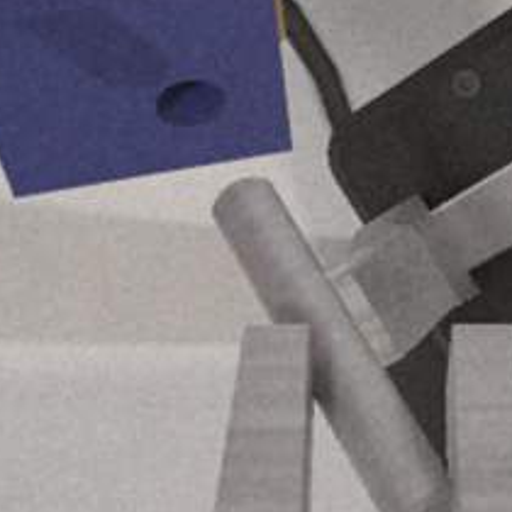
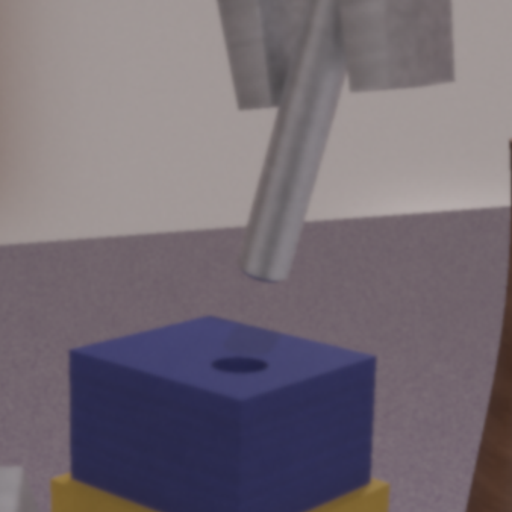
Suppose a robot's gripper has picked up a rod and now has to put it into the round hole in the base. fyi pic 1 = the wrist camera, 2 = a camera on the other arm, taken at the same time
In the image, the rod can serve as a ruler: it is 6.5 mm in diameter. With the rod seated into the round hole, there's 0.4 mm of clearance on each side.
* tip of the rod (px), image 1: [240, 196]
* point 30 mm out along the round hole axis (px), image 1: [229, 361]
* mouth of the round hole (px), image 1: [190, 104]
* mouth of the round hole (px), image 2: [239, 364]
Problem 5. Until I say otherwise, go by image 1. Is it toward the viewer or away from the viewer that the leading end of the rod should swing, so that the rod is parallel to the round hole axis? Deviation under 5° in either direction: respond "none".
none
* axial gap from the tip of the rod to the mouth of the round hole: 12.4 mm
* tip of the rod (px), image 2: [261, 272]
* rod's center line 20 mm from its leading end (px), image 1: [333, 357]
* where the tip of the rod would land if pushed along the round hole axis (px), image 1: [223, 99]
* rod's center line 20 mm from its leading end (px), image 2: [304, 118]
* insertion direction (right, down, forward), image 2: [-0.03, 0.97, 0.23]
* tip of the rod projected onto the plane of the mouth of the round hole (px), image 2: [259, 370]
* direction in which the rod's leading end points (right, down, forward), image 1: [-0.47, -0.69, 0.56]
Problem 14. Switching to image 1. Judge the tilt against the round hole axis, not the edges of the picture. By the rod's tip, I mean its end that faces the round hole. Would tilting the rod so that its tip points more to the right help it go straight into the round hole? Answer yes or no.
yes
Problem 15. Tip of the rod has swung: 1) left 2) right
1
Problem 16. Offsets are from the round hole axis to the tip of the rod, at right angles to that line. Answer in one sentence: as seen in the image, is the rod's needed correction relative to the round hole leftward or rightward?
Its needed correction is leftward.
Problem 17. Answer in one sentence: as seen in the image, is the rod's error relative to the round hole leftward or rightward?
Its error is rightward.
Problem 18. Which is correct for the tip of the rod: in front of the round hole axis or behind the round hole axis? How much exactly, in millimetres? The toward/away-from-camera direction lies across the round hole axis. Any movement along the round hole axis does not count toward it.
0.0 mm
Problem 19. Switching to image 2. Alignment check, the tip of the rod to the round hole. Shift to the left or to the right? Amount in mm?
left, 2.4 mm
